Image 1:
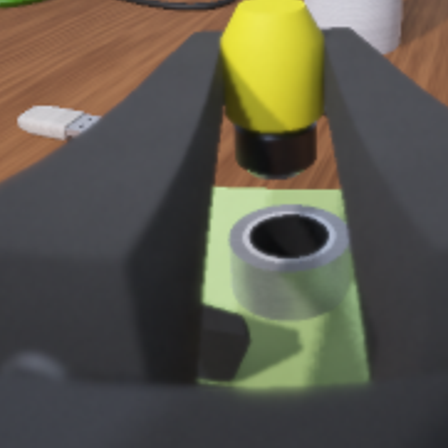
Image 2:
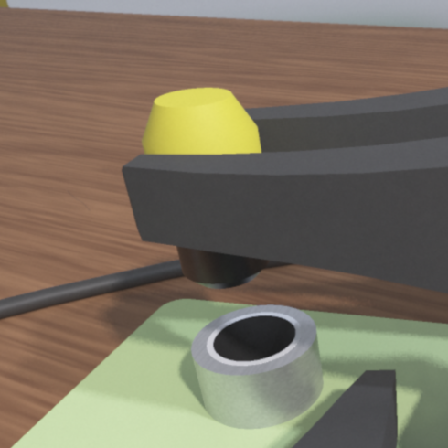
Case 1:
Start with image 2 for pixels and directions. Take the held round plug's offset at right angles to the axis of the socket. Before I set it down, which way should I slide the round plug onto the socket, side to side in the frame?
Right
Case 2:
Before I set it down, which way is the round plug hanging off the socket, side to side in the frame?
Left
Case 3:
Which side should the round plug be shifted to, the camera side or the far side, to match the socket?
The far side, 1.4 mm.
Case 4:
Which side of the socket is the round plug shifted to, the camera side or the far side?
The camera side, 1.4 mm.
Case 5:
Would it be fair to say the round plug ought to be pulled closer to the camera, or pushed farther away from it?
pushed
